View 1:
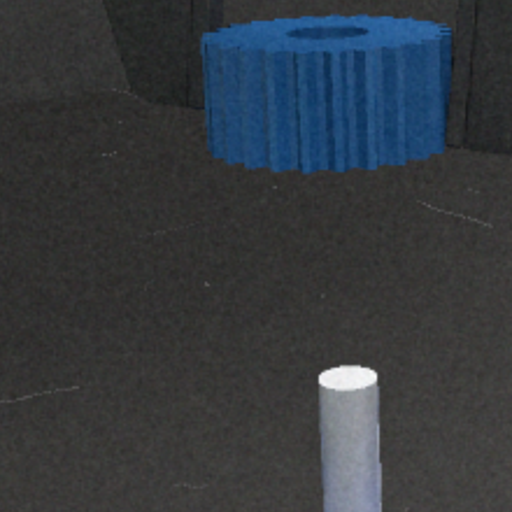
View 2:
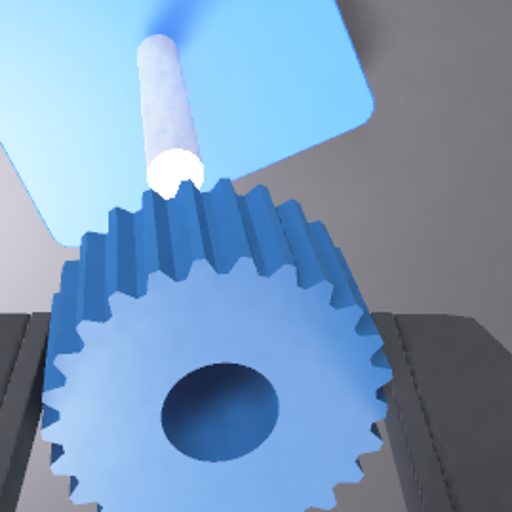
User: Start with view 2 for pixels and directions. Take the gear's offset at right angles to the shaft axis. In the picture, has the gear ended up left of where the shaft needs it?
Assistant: No
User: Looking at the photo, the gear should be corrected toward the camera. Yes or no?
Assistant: No
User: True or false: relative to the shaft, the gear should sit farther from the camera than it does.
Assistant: True
